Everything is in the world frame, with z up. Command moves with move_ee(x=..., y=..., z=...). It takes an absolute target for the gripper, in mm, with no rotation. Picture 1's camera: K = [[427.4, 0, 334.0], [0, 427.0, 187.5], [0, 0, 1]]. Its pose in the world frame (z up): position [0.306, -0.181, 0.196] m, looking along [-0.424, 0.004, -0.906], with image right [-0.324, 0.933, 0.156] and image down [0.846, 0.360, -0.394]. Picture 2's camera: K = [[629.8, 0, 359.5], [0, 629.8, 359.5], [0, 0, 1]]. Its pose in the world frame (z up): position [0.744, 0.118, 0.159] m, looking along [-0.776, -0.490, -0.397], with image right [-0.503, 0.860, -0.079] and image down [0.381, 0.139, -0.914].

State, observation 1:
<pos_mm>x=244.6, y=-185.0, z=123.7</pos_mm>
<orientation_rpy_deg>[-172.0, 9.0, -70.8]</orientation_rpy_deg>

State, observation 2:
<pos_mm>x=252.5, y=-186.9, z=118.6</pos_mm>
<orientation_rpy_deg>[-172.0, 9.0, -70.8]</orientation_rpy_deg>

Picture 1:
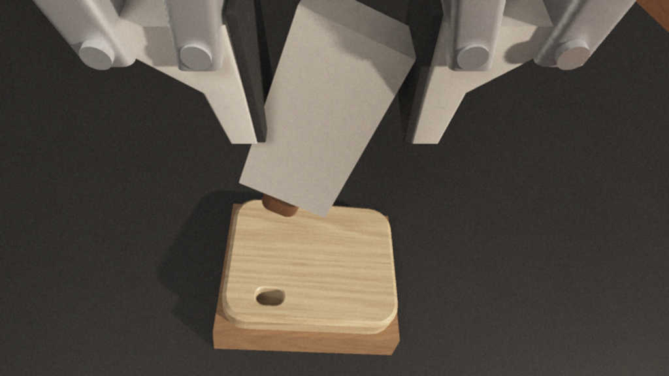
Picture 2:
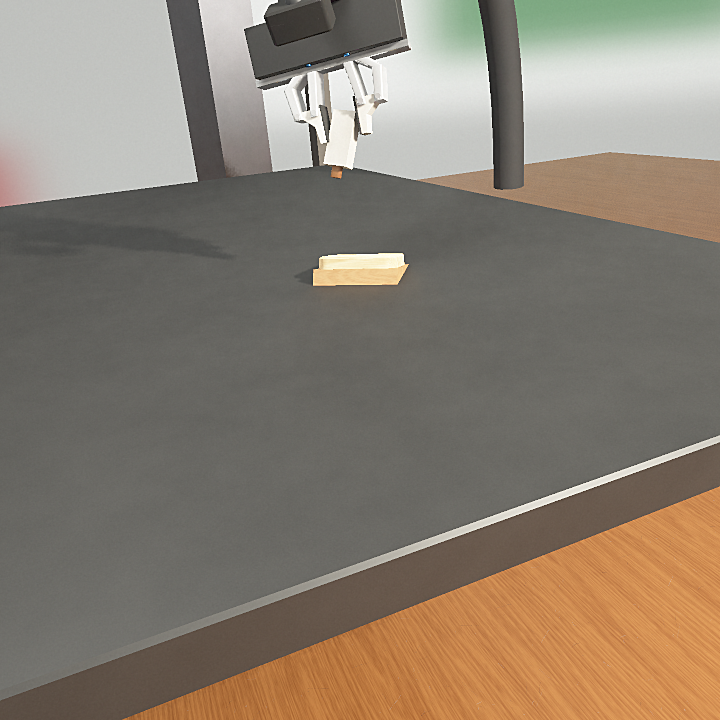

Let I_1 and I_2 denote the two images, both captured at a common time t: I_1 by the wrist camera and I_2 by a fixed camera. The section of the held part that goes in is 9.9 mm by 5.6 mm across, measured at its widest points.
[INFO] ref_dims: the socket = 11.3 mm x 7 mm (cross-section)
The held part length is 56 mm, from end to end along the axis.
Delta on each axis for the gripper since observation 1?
x=7.9, y=-1.9, z=-5.1
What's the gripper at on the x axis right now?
252.5
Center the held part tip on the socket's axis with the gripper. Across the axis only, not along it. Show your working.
Now at x=252.5, y=-186.9, z=118.6
Move by x=-1.5, y=-0.6, z=-0.4
x: 252.5 - 1.5 = 251.0
y: -186.9 - 0.6 = -187.5
z: 118.6 - 0.4 = 118.2
So: move_ee(x=251.0, y=-187.5, z=118.2)
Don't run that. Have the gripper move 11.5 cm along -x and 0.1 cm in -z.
move_ee(x=137.5, y=-186.9, z=117.6)
